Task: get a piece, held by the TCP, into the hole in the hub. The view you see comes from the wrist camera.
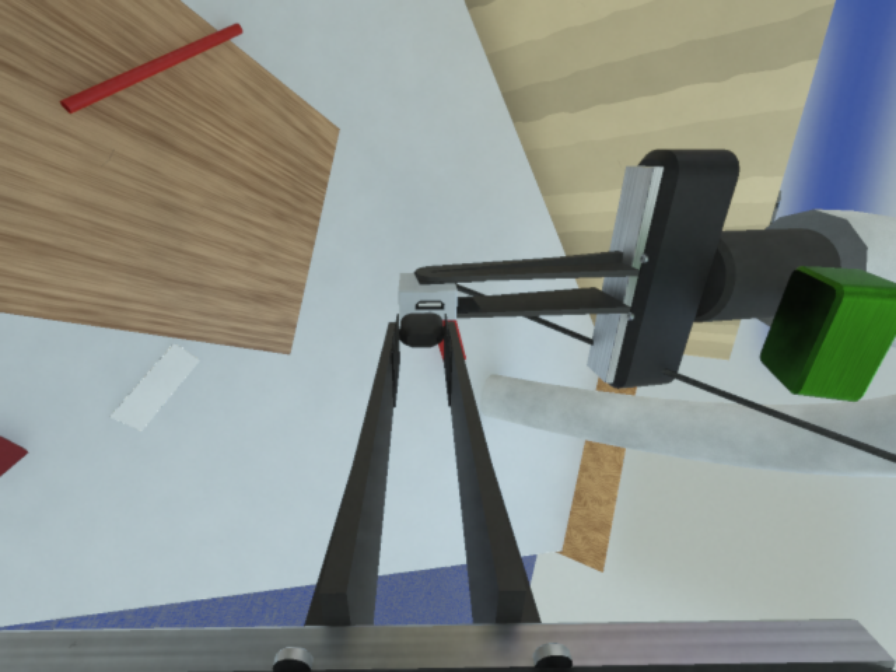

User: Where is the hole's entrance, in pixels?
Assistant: (430, 305)
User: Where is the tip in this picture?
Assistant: (421, 316)
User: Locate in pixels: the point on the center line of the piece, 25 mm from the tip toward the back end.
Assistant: (421, 337)
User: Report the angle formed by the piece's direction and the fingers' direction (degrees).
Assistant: 1°
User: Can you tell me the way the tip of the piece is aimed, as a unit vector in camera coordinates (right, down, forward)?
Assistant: [-0.01, -0.40, 0.92]
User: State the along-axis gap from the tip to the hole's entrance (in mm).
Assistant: 9 mm
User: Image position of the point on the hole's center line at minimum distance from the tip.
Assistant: (430, 311)
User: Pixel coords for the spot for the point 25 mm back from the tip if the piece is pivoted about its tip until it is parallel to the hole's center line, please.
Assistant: (422, 338)
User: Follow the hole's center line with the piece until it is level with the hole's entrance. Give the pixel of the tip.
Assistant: (421, 309)
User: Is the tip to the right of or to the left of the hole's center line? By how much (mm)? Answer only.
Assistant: Left, 5 mm
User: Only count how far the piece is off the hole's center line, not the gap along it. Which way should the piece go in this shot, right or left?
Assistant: It should go right.
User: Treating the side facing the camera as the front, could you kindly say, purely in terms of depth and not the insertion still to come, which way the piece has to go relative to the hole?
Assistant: Toward the front
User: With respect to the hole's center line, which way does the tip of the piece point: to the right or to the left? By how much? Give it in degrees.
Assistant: Right, 1°
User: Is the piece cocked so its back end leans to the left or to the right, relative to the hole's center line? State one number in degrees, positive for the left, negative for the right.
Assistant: 1
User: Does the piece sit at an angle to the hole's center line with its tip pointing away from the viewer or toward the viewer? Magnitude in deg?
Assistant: Away, 1°
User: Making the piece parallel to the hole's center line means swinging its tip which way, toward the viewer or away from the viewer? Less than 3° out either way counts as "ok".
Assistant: ok
